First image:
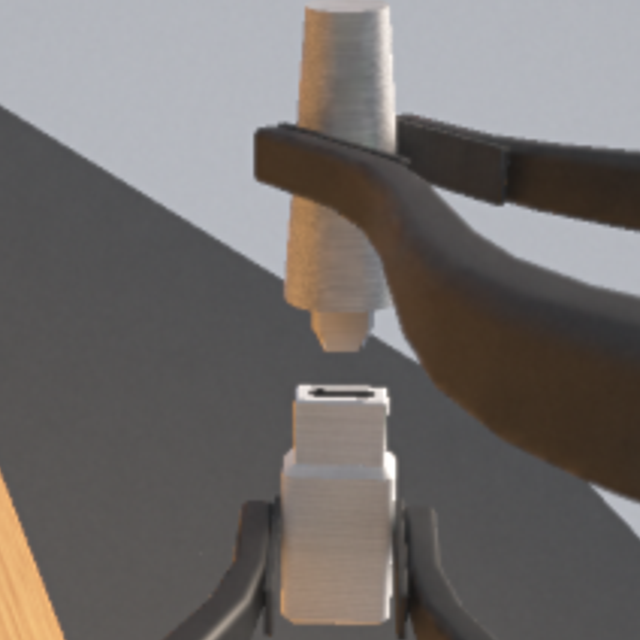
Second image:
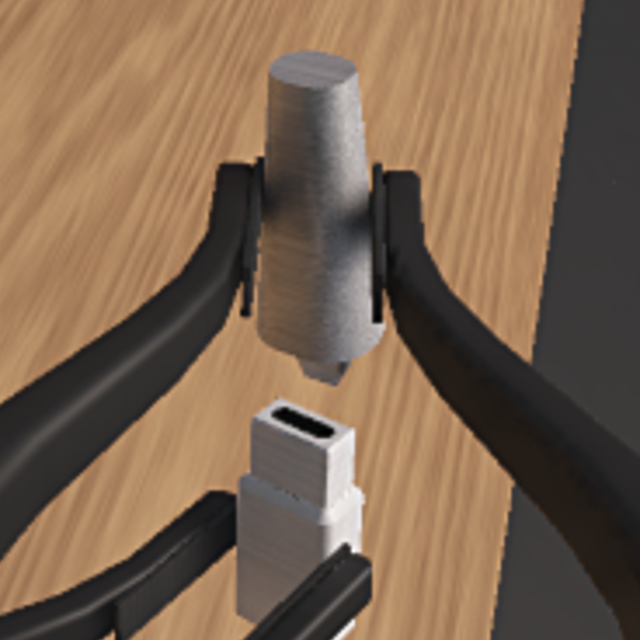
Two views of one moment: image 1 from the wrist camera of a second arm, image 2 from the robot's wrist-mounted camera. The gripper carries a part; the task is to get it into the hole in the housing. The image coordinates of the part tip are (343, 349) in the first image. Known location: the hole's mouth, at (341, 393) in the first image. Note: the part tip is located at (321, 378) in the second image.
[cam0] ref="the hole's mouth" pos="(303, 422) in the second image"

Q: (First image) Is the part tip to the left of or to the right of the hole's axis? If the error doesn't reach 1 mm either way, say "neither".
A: neither

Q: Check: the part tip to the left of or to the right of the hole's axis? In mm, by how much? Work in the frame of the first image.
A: 0.0 mm

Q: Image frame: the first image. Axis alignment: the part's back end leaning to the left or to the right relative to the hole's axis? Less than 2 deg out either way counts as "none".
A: none

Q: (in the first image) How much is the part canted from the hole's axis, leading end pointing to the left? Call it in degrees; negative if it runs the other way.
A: -1

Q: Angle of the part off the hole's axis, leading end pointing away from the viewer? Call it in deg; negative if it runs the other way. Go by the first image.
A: 5

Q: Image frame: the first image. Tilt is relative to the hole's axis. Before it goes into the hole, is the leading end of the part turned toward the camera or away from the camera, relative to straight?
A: away

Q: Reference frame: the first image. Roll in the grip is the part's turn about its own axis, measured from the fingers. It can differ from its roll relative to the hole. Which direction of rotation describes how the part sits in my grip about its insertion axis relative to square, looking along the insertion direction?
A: Clockwise

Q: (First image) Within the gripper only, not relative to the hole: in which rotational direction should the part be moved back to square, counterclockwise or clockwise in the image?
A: Counterclockwise

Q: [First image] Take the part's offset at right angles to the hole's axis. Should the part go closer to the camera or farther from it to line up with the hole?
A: Closer

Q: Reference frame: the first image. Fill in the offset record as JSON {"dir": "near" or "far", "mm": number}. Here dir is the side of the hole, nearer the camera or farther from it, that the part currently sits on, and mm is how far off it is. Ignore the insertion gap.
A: {"dir": "far", "mm": 3.5}
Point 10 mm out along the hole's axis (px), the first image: (343, 318)
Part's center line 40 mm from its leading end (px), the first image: (346, 28)
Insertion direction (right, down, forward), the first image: [-0.01, 0.90, 0.44]
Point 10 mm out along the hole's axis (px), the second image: (306, 354)
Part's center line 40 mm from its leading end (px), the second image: (313, 90)
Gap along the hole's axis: 4.8 mm
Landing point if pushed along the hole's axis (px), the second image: (319, 410)
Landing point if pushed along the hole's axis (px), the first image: (342, 384)
